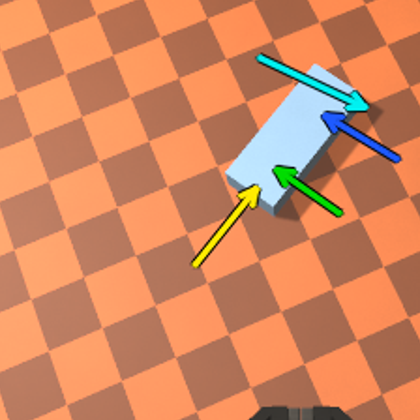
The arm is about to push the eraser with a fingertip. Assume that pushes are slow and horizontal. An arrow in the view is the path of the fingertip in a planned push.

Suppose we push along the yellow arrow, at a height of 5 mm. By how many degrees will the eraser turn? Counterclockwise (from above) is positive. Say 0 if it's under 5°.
0
